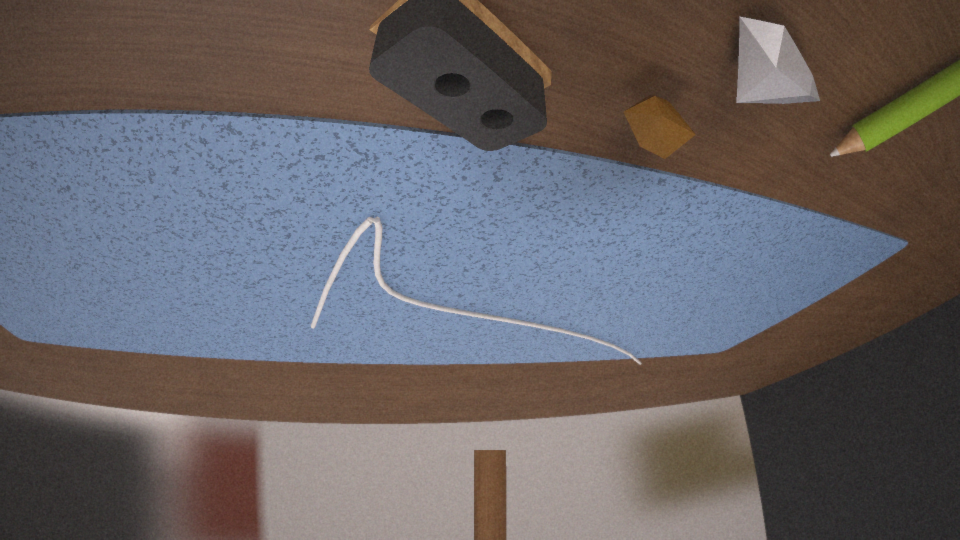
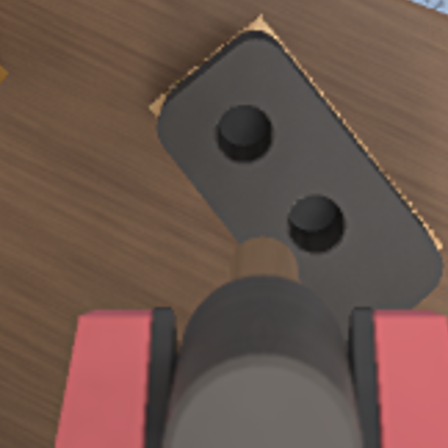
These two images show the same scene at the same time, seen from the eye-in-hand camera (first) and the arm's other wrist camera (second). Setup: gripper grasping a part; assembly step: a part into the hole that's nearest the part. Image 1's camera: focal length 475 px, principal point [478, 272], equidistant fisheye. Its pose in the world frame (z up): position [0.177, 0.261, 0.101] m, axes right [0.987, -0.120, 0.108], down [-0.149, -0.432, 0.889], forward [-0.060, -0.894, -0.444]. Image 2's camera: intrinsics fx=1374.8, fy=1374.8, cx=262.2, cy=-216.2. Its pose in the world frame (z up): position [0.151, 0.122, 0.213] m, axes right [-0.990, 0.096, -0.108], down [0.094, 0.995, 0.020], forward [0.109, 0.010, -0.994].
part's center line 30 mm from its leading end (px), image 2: [262, 401]
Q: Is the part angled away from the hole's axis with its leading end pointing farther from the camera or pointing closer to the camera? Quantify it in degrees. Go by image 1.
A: farther, 1°
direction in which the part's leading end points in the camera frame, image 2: [0.00, 0.07, 1.00]
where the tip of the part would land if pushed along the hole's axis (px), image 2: [253, 126]
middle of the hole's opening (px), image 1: [496, 120]
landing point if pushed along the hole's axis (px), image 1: [491, 123]
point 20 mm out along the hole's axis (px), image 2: [245, 160]
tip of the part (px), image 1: [489, 450]
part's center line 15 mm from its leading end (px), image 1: [490, 524]
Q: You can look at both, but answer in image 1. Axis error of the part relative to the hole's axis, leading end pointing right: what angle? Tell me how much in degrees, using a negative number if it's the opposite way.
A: -1
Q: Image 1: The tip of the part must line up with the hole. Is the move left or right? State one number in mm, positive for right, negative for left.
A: 1.3
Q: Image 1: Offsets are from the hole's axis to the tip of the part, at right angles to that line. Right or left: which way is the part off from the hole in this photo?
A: It's off to the left.
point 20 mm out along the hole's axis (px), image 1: [497, 187]
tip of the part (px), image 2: [262, 273]
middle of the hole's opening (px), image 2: [244, 134]
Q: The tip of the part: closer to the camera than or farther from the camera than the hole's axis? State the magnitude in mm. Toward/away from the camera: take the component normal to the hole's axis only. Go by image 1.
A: farther, 1.1 mm
